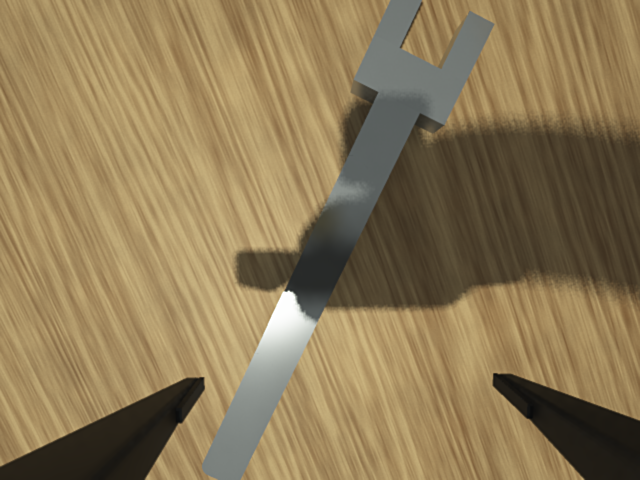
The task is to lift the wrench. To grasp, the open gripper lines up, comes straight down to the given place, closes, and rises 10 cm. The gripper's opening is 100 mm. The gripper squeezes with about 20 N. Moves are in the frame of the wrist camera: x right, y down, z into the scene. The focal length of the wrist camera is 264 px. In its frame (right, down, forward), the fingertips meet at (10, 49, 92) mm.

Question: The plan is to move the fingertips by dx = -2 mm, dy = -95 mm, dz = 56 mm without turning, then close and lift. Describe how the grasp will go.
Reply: It swings in the fingers, since they grip too far from its center of mass.

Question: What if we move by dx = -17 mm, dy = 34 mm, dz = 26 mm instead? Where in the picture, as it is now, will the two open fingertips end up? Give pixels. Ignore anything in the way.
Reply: (191, 428) and (416, 425)
